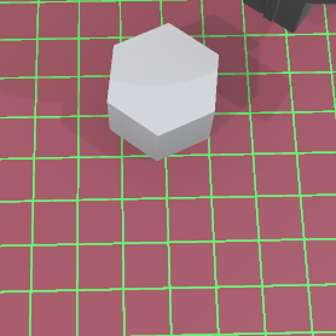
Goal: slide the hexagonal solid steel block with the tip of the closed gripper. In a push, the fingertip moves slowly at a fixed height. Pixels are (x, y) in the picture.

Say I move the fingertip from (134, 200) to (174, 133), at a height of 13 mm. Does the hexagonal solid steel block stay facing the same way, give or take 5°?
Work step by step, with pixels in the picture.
In the picture, it goes mostly up.
The center of mass is at (162, 93).
The push's line passes right of the center of mass.
Pushing up, right of the center of mass, turns it counterclockwise.
Answer: No
